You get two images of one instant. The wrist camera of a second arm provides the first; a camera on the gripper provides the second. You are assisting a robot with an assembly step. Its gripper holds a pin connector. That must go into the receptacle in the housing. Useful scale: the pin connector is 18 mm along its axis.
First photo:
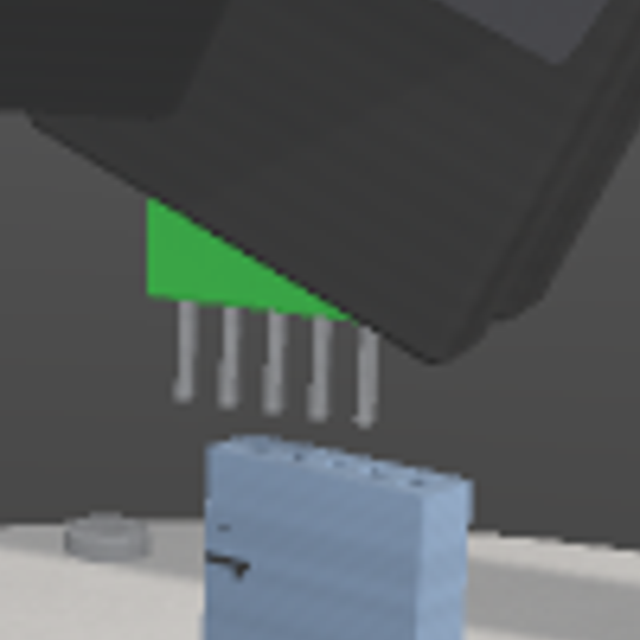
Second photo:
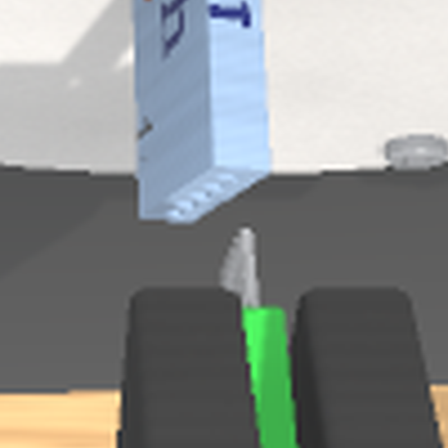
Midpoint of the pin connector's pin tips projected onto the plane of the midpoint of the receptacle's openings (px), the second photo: (233, 205)
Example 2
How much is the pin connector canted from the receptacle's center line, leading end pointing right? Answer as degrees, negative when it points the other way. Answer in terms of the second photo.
-2
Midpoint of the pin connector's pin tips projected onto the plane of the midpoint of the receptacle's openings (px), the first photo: (272, 468)
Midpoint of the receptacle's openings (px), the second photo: (202, 195)
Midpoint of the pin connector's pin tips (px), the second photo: (235, 249)
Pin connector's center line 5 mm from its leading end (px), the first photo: (278, 320)
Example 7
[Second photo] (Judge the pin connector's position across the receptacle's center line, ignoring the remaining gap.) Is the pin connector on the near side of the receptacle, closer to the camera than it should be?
No
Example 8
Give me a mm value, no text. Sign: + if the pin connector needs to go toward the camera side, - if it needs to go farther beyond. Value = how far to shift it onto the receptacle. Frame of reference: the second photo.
3
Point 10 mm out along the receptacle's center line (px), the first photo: (343, 283)
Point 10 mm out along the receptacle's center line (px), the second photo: (208, 333)
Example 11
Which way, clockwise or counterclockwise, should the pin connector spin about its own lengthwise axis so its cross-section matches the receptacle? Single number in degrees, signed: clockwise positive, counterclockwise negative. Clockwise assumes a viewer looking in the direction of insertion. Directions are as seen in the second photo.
17
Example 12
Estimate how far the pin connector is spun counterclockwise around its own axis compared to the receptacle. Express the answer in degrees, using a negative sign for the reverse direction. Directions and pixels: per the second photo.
17
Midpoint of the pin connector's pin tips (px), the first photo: (274, 410)
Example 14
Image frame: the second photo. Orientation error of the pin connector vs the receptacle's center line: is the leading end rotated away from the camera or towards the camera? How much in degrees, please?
Away, 1°
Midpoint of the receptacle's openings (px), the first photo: (336, 463)
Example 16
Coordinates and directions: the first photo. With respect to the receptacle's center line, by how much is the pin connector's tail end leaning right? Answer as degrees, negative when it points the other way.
0
